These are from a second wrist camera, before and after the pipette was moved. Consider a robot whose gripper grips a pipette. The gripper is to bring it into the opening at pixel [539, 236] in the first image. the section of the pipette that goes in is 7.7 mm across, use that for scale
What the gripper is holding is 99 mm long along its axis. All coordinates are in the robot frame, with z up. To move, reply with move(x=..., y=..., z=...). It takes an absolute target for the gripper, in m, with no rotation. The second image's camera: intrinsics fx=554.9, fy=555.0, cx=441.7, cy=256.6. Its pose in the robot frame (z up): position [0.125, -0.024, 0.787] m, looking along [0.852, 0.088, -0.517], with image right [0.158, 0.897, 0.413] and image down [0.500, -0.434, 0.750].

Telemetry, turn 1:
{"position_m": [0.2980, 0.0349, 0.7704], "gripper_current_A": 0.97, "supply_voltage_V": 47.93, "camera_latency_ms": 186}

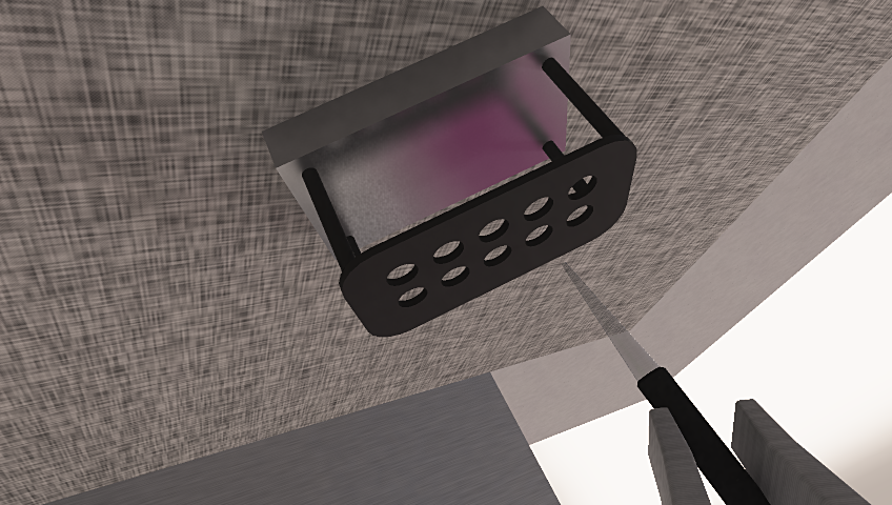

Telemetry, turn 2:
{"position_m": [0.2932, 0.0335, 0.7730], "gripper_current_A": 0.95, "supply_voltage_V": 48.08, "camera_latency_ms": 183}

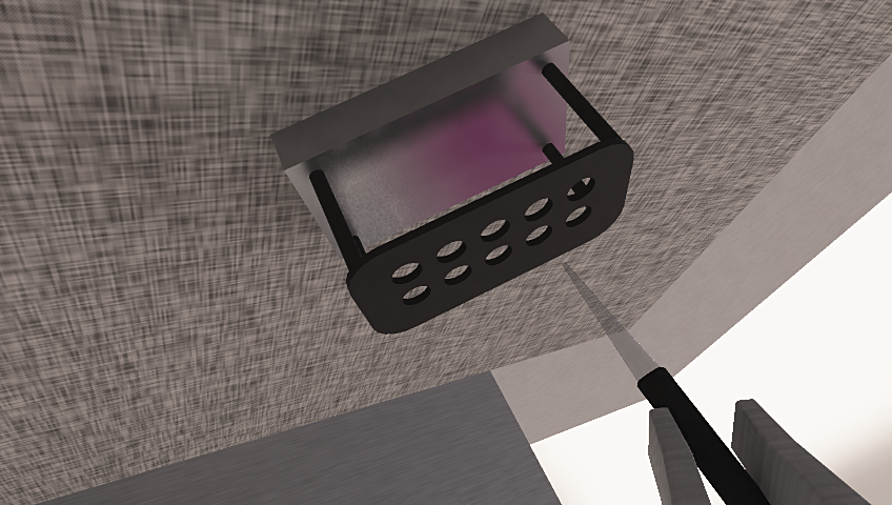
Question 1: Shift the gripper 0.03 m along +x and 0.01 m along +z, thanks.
move(x=0.3232, y=0.0335, z=0.7830)
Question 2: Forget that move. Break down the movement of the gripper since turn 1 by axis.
[-0.0048, -0.0014, 0.0026]
